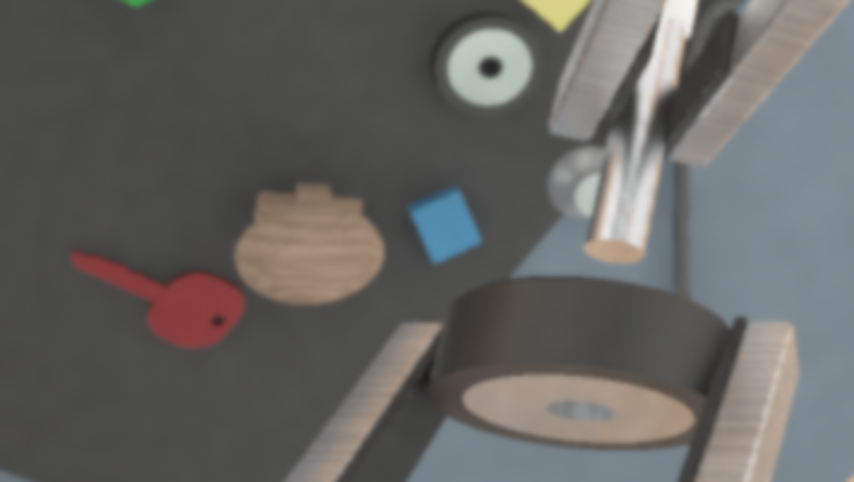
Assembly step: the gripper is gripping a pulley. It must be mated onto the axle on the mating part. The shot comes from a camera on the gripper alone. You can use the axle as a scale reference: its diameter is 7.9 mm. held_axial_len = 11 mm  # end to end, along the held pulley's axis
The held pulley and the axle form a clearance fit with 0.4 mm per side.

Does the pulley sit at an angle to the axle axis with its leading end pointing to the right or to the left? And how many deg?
0°
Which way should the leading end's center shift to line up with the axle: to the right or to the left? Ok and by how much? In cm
0.01 cm right
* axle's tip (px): (614, 251)
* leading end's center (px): (598, 327)
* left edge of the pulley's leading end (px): (450, 309)
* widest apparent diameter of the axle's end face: 60 px
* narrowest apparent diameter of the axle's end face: 23 px
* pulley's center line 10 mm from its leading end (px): (582, 402)
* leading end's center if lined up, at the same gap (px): (598, 327)
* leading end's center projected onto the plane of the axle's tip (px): (613, 250)
